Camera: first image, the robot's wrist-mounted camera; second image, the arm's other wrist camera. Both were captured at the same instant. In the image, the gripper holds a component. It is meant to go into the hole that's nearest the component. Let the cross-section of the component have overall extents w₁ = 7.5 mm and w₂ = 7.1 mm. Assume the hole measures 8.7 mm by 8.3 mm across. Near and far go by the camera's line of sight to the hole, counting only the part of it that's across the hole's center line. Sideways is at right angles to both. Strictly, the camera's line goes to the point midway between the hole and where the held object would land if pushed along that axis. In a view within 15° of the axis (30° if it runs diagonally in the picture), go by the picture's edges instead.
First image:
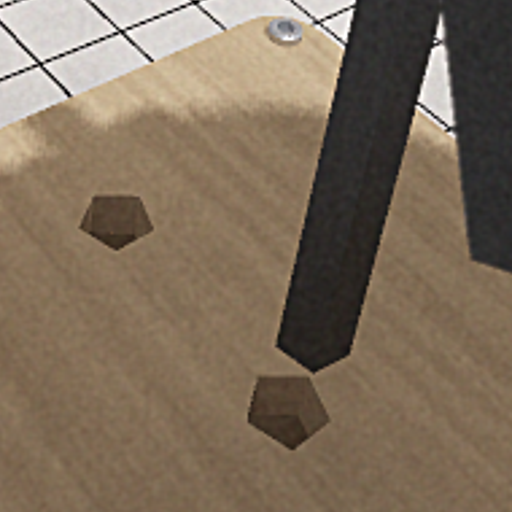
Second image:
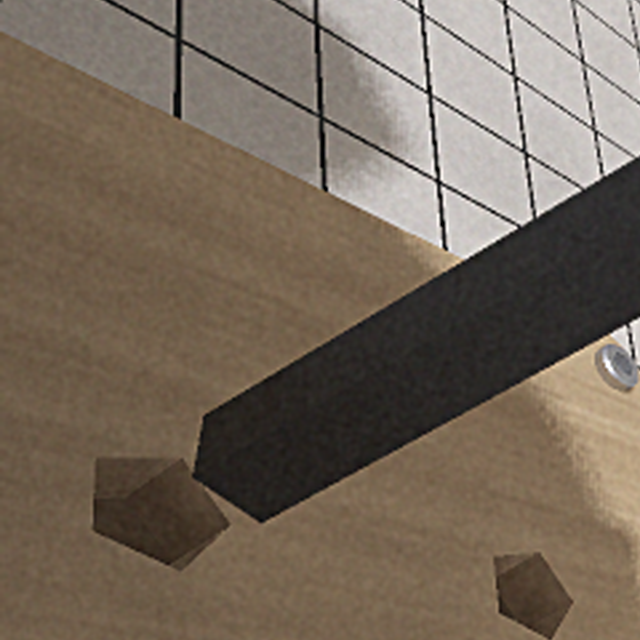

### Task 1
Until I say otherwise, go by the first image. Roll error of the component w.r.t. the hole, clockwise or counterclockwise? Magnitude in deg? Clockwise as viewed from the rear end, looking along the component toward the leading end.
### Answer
7 deg clockwise
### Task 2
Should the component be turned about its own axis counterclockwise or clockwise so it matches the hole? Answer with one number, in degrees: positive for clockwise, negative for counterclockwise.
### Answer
-7
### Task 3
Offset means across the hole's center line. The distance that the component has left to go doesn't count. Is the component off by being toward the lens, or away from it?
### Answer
Away from the lens, 1.2 mm.
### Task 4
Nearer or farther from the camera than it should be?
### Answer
farther
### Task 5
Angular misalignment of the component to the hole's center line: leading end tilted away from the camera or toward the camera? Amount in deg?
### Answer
3 deg toward
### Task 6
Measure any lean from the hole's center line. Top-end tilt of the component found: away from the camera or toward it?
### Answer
The top end is tilted 3° away from the camera.
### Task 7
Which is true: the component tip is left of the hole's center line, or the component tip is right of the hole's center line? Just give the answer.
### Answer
right
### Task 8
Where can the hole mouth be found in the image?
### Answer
[287, 408]
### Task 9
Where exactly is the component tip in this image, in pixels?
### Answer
[311, 343]
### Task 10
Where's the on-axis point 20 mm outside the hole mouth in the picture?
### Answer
[321, 272]
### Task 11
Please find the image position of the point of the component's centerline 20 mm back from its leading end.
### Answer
[350, 189]
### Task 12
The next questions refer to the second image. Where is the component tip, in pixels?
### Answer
[245, 468]
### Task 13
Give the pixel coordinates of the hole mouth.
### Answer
[158, 508]
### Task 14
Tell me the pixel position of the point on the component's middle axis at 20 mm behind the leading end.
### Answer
[477, 337]
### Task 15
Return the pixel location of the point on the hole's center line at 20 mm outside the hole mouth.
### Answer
[361, 369]
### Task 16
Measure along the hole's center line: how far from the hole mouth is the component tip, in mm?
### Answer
8.9 mm
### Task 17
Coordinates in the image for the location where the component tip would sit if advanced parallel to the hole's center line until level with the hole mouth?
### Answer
[159, 527]
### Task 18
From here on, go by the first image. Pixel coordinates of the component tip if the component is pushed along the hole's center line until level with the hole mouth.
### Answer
[296, 400]
